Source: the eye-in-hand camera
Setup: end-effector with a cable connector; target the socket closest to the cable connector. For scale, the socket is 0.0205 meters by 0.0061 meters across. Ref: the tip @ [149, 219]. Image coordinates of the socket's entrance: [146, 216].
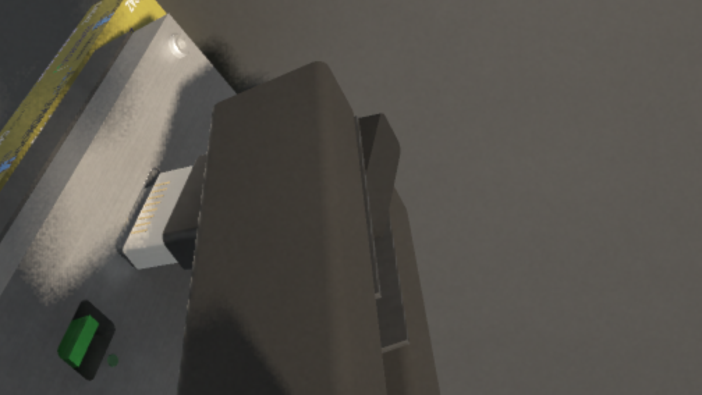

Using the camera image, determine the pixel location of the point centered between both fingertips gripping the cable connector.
[314, 160]
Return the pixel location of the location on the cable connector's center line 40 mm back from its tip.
[346, 179]
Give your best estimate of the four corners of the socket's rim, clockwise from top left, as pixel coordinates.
[154, 167], [174, 188], [137, 269], [114, 247]
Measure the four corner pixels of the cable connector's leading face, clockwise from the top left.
[159, 171], [174, 191], [137, 271], [120, 250]
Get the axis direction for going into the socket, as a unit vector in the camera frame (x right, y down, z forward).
[-0.80, 0.33, 0.51]
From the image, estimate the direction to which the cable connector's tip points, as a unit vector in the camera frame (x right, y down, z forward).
[-0.87, 0.21, 0.45]
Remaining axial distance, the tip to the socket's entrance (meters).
0.0006 m
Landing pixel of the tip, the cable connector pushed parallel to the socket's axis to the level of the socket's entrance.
[146, 220]
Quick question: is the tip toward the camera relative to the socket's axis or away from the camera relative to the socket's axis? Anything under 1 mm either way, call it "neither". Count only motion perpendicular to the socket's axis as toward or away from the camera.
neither
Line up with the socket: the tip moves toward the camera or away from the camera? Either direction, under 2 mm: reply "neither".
neither
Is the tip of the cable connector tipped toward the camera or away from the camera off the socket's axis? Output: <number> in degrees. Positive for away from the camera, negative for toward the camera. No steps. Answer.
-4
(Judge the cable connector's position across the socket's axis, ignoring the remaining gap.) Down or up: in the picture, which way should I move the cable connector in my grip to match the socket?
up
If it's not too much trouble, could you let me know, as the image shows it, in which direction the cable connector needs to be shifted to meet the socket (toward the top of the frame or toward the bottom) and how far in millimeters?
Toward the top of the frame, 0.8 mm
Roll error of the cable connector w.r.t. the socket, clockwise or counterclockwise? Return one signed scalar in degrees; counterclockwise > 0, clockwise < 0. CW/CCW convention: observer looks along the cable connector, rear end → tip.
0
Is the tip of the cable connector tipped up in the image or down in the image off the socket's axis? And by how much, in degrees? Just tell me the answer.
Up, 8°
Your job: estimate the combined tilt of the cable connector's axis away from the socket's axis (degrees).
9°
